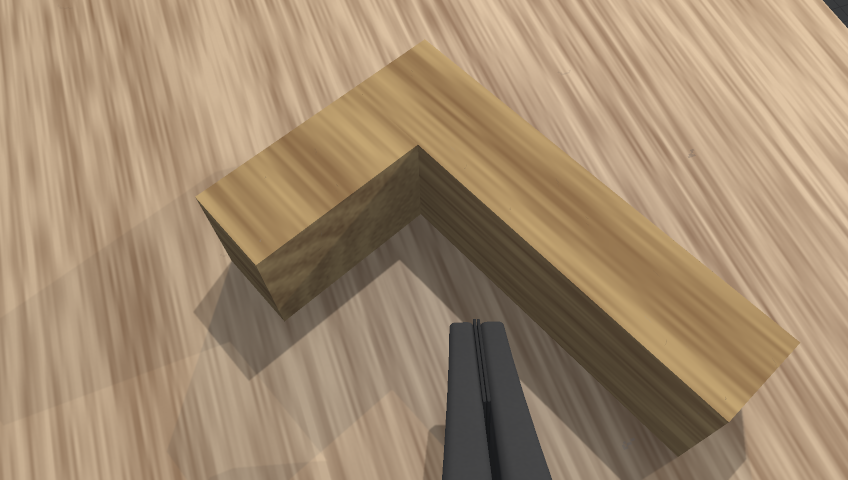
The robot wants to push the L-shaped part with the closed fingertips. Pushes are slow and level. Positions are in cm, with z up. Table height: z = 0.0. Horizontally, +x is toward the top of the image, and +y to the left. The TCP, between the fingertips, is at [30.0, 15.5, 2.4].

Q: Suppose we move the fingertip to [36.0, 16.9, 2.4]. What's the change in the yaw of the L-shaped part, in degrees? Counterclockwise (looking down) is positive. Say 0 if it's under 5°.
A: -12

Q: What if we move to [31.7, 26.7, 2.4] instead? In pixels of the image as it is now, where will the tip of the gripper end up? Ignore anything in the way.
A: [2, 283]

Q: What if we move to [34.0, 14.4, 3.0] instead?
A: [517, 185]

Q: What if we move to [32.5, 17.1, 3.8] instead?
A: [403, 224]

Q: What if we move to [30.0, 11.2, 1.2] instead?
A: [651, 365]
